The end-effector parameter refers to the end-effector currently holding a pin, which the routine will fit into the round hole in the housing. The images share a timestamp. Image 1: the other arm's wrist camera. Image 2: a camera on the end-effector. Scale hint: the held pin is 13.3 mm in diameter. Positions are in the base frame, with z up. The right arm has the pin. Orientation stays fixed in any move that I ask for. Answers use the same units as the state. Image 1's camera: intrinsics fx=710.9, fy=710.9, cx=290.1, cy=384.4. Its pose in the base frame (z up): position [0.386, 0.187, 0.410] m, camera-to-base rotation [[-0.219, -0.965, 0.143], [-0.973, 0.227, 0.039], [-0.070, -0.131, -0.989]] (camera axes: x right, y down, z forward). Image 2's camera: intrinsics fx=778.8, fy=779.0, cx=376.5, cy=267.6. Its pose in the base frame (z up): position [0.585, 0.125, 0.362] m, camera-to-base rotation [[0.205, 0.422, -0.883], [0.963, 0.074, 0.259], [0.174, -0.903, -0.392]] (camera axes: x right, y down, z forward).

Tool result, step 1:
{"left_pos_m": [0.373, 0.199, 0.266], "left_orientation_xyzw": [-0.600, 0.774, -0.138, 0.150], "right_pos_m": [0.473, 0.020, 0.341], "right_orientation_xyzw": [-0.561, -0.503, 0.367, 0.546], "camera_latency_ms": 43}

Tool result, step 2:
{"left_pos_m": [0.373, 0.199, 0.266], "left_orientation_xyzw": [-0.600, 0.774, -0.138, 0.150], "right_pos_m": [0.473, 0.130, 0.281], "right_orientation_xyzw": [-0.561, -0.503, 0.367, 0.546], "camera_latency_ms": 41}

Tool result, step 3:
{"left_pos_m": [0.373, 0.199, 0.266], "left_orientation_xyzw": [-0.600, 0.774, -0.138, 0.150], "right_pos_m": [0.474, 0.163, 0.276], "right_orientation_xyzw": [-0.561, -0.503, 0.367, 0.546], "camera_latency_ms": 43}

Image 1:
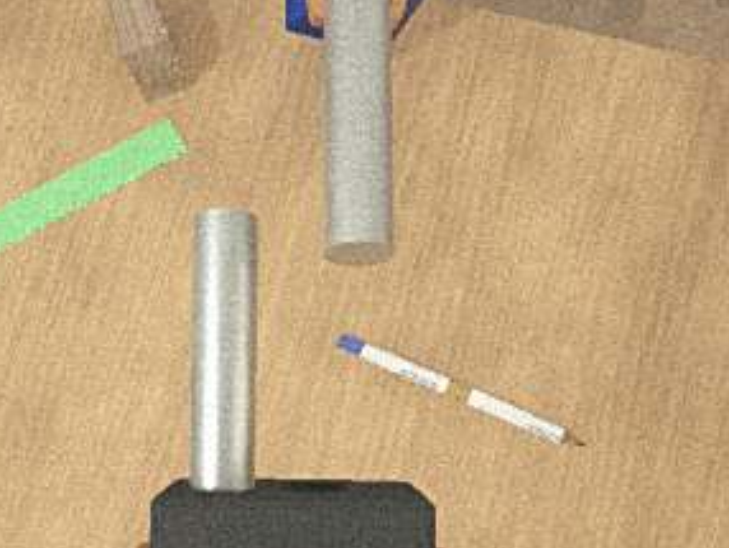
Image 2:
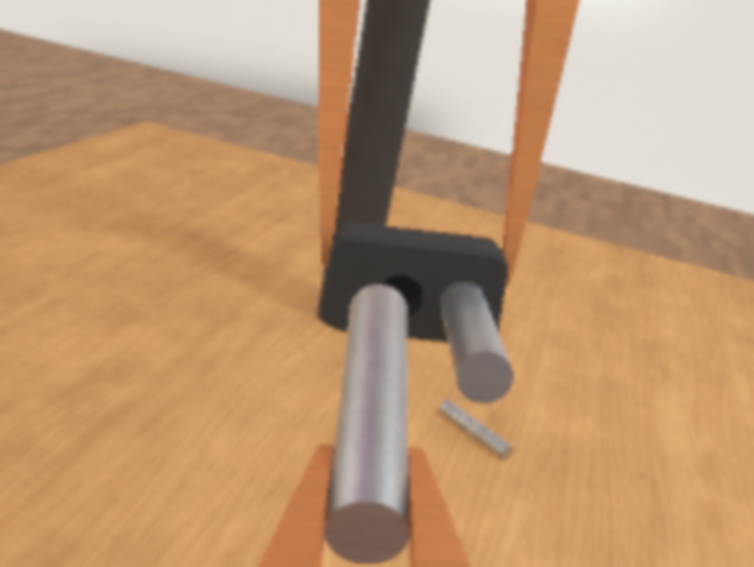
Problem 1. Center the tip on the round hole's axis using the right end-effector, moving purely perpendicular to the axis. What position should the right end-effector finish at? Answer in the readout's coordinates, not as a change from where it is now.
[0.477, 0.170, 0.266]

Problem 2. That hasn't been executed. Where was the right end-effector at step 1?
[0.473, 0.020, 0.341]

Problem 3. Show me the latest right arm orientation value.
[-0.561, -0.503, 0.367, 0.546]

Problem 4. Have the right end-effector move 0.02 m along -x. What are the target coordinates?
[0.454, 0.163, 0.276]
